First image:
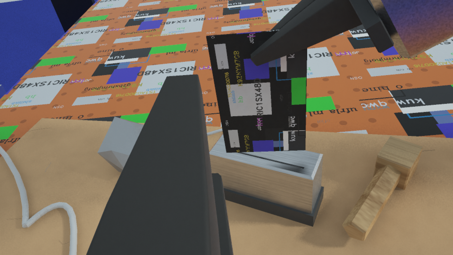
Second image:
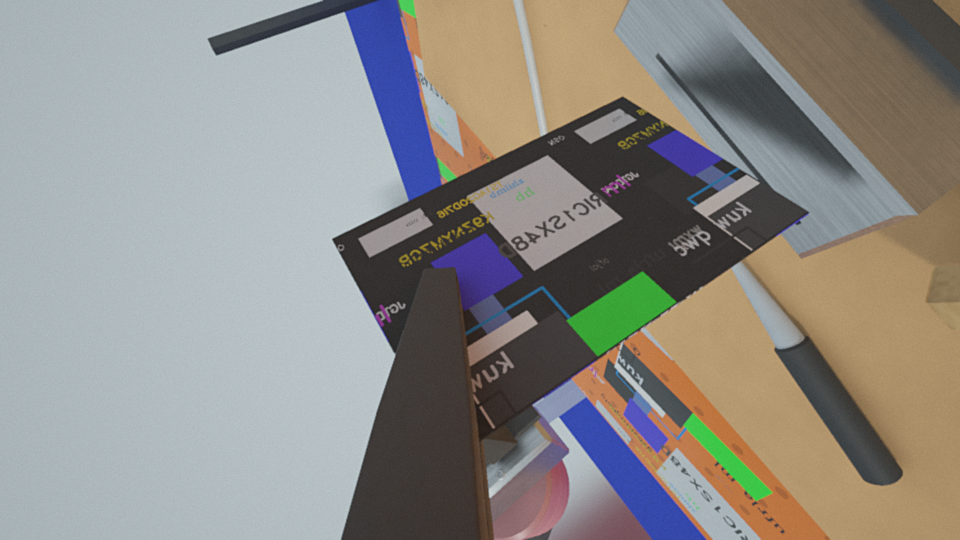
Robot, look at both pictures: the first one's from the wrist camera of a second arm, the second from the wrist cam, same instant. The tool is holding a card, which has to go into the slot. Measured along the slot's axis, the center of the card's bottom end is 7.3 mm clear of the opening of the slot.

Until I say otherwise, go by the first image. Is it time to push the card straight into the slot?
Not yet. Twist the card 21 deg clockwise, as seen from its back end. Then guide it straight in.
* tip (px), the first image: (265, 151)
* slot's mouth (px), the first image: (265, 158)
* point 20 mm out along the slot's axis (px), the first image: (264, 137)
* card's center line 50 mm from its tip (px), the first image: (260, 89)
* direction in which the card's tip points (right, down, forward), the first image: [0.12, 0.78, 0.61]
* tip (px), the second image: (702, 147)
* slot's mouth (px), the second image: (724, 134)
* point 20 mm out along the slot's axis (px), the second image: (664, 168)
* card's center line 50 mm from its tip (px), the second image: (535, 242)
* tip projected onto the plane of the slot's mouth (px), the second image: (723, 135)
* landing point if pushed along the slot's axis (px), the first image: (265, 159)
